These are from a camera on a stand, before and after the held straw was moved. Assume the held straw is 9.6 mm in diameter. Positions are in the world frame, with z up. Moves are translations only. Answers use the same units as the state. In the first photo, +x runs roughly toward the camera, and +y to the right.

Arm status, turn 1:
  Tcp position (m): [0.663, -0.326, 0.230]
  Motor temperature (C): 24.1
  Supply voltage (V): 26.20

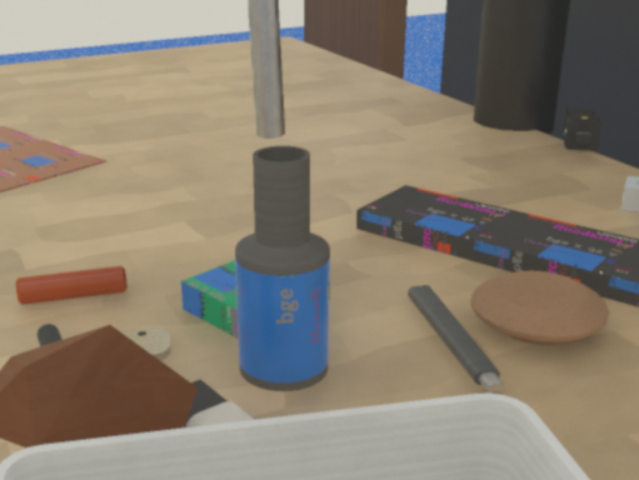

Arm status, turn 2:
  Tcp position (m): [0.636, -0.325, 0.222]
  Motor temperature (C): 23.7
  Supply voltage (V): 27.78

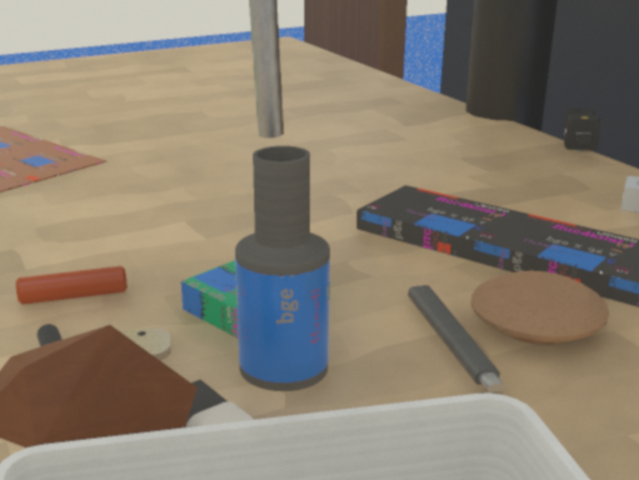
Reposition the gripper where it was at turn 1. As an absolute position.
[0.663, -0.326, 0.230]
